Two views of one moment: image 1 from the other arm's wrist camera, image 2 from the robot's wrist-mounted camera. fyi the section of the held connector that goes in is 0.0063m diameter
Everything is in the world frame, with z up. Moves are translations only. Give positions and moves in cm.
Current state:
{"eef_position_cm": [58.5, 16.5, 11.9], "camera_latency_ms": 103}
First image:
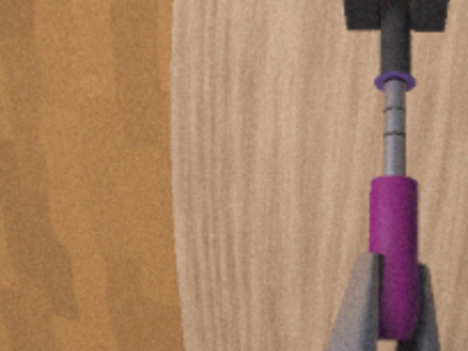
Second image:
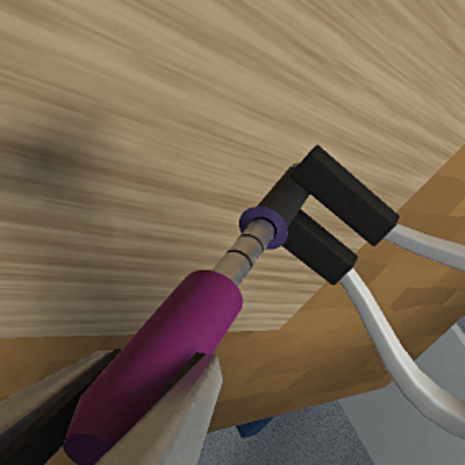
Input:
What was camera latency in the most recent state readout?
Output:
103 ms

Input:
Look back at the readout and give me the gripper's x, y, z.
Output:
[58.5, 16.5, 11.9]
